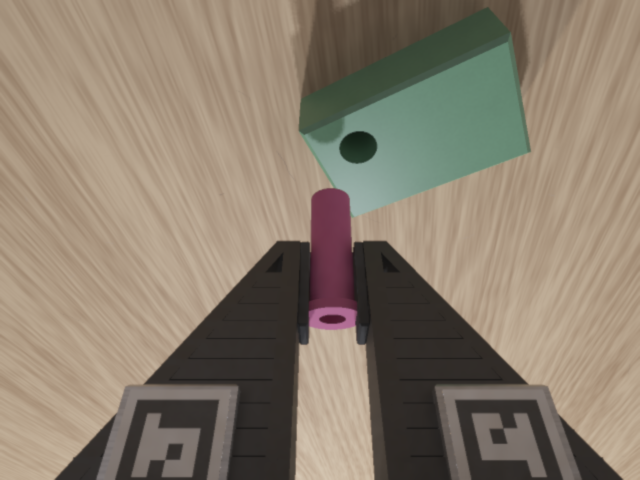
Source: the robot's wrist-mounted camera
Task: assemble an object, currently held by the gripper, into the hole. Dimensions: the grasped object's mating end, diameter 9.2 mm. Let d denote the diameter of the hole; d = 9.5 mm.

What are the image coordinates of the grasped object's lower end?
(330, 200)
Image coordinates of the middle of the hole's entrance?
(358, 147)
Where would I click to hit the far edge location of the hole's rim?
(358, 163)
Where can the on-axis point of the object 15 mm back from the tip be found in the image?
(331, 255)
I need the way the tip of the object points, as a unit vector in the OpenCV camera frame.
[0.00, -0.85, 0.53]
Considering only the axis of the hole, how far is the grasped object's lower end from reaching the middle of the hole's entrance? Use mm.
12.9 mm
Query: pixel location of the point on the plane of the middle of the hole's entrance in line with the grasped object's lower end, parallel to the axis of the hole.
(329, 168)
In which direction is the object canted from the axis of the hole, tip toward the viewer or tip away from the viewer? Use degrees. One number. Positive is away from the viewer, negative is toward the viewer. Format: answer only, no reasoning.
-12.7
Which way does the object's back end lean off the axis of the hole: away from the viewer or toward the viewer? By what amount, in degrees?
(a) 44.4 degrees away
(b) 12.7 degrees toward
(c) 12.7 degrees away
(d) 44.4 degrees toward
c
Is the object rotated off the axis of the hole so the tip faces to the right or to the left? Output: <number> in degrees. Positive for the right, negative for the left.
+1.2
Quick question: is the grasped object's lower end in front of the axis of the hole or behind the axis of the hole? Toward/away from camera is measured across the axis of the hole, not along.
behind
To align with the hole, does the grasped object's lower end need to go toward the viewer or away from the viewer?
toward
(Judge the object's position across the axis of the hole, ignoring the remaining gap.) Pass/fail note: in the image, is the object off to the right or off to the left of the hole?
Off to the left
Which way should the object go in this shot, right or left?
It should go right.
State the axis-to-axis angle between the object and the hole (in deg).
12.8
